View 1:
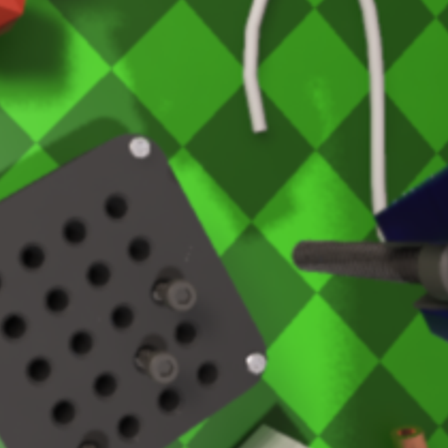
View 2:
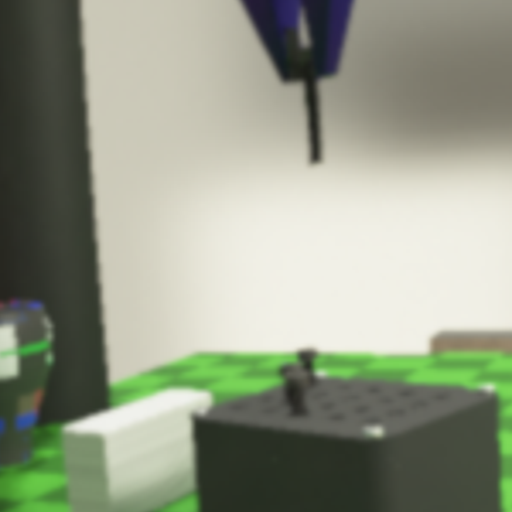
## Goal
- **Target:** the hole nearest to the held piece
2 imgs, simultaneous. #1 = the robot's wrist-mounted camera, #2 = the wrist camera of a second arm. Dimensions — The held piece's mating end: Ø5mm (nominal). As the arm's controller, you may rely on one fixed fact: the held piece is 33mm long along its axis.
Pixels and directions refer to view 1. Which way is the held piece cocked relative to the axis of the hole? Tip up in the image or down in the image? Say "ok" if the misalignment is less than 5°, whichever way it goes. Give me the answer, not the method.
ok
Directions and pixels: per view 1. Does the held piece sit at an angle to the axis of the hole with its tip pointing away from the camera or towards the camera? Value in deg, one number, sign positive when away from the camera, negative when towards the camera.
0
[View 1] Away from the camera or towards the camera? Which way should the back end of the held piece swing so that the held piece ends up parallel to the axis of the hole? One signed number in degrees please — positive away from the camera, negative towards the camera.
0
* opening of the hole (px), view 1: [141, 250]
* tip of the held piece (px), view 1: [304, 255]
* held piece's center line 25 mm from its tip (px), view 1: [421, 263]
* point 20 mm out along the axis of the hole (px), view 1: [169, 251]
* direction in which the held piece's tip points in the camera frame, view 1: [-0.22, -0.01, 0.97]
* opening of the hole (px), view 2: [332, 417]
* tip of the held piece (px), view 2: [315, 164]
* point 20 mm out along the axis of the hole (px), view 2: [328, 351]
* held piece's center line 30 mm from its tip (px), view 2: [308, 57]
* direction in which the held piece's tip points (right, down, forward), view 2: [0.08, 0.99, 0.14]
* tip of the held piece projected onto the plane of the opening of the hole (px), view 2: [330, 417]
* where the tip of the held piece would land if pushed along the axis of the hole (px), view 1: [144, 248]
